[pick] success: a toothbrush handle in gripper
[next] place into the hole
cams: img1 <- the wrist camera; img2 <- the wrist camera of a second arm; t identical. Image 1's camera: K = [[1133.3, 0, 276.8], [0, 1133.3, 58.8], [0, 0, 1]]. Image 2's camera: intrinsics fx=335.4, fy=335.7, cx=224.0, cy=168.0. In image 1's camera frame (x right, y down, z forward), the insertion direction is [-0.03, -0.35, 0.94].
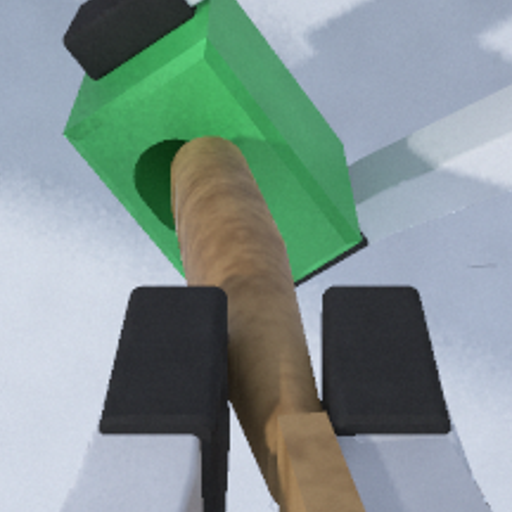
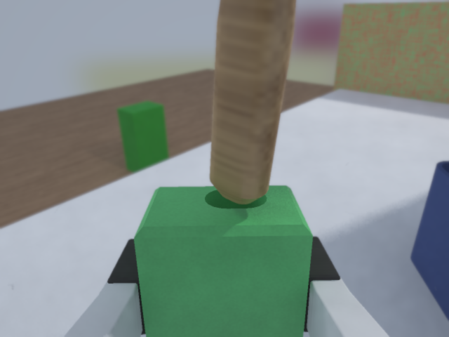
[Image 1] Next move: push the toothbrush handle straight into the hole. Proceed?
Not yet. Swing the toothbrush handle's tail end 6 deg left and 11 deg away from the camera, pivoting on its leading end. Twist it 35 deg counterclockwise, as seen from its tail end. Shift the toothbrush handle 3.5 mm left and 3.3 mm away from the camera. Then guide it straight in.
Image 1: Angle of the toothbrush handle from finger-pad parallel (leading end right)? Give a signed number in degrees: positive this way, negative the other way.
-8
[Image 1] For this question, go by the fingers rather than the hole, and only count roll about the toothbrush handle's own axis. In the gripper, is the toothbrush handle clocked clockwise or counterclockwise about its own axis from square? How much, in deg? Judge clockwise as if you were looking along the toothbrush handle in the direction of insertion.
Counterclockwise, 1 deg
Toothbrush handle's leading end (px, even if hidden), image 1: [207, 180]
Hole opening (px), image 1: [184, 188]
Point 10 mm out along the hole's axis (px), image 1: [181, 218]
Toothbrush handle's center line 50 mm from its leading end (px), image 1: [247, 305]
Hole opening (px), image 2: [235, 197]
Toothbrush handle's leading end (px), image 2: [237, 194]
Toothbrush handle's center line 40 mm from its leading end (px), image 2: [253, 40]
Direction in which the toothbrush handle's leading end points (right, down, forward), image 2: [-0.06, 0.84, 0.53]
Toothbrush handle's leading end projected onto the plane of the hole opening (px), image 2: [237, 205]
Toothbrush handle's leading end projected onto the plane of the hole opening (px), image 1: [207, 171]
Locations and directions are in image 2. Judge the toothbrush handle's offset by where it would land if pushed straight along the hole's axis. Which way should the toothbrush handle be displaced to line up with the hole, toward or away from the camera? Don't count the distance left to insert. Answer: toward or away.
away
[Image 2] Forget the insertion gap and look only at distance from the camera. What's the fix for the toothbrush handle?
Move it away from the camera.
